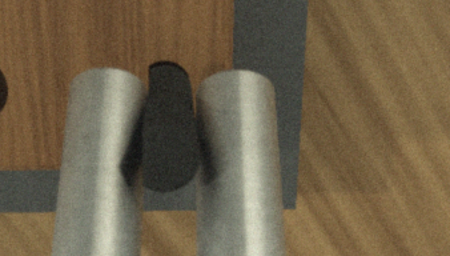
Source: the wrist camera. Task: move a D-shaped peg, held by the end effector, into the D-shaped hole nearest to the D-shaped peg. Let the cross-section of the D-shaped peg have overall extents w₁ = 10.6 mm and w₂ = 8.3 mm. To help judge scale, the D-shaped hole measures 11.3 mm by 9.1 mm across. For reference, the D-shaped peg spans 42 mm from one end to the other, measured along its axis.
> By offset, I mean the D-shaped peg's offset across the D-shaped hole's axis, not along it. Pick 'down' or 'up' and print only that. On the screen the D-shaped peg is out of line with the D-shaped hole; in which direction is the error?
up
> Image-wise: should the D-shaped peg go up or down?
Down
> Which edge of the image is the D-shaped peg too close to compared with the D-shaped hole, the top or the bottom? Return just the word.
top
